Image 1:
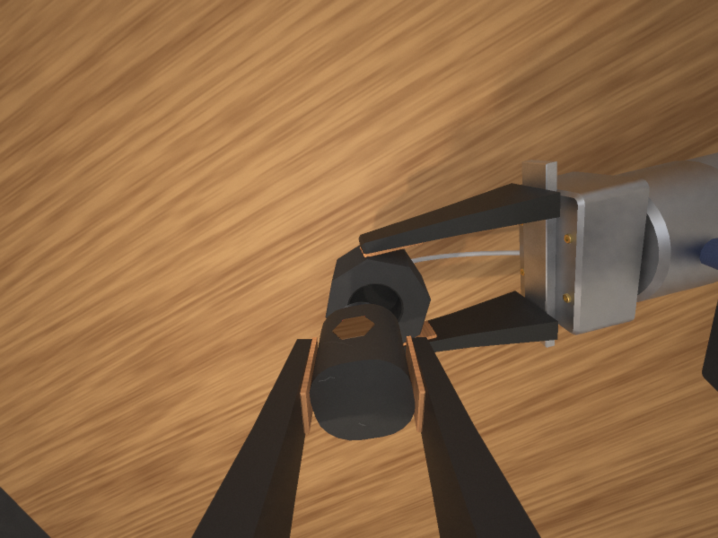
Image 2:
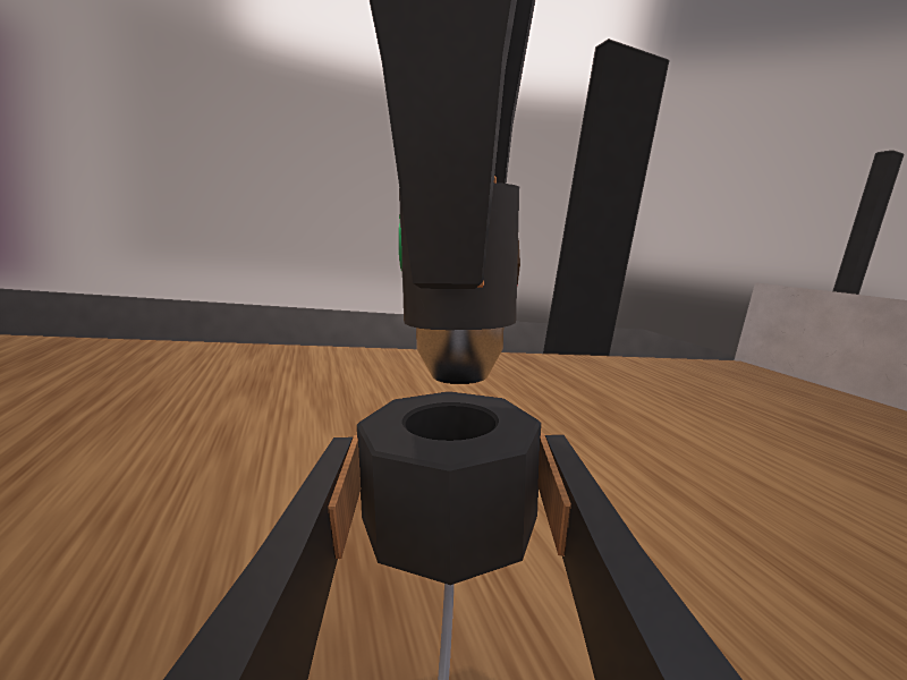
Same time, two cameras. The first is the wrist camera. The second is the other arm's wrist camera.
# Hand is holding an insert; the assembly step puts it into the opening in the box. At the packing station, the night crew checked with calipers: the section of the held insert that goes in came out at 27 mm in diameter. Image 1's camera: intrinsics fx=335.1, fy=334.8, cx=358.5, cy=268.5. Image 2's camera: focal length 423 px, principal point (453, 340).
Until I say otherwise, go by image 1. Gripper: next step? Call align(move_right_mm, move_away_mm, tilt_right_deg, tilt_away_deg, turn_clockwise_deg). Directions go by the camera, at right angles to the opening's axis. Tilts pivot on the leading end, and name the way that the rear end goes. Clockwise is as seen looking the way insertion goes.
align(7.0, 1.9, -1, 0, 0)
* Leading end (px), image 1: (361, 317)
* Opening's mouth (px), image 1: (375, 309)
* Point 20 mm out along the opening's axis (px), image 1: (376, 329)
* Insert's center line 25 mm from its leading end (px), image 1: (361, 348)
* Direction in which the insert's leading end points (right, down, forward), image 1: [0.00, -0.37, 0.93]
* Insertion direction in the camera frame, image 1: [0.02, -0.37, 0.93]
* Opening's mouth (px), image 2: (450, 419)
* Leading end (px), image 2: (460, 375)
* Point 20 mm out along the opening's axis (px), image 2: (449, 356)
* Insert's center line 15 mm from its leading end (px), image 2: (459, 328)
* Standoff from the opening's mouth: 1.2 cm
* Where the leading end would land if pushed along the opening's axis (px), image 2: (460, 411)
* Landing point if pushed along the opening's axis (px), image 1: (361, 305)
